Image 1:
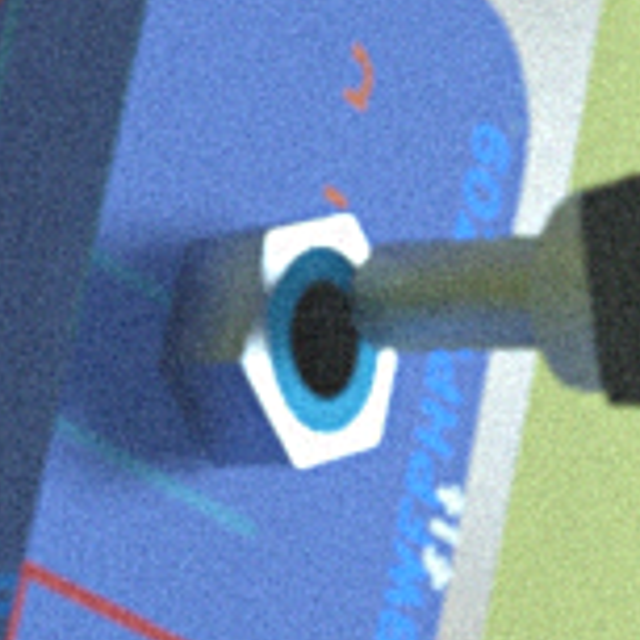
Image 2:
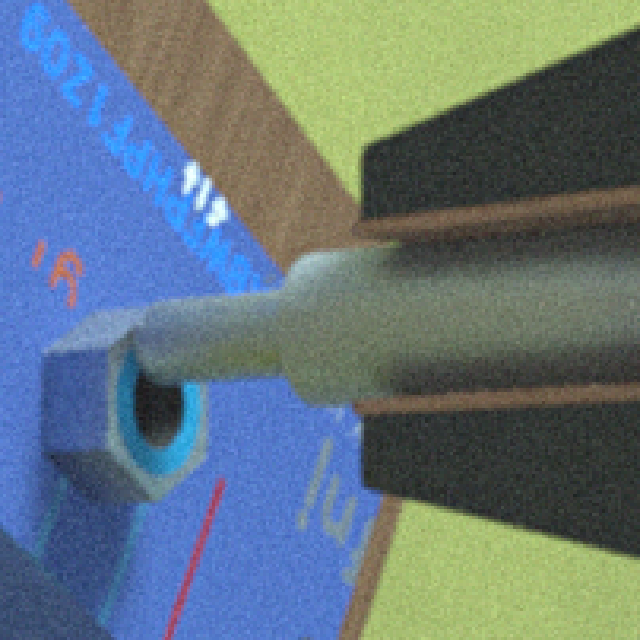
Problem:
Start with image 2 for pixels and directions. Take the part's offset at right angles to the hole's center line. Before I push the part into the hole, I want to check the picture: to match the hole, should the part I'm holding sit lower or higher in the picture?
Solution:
lower

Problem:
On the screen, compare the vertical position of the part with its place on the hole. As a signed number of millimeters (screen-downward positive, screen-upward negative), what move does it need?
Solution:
+3.9 mm

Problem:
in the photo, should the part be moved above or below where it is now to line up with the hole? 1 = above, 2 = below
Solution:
2

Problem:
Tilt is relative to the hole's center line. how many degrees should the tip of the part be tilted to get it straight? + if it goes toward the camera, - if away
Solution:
-2°

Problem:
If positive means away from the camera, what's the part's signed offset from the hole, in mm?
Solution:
-1.0 mm

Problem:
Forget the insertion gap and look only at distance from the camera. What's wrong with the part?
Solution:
Too close to the camera.

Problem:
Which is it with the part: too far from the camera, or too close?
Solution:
Too close to the camera, 1.0 mm.
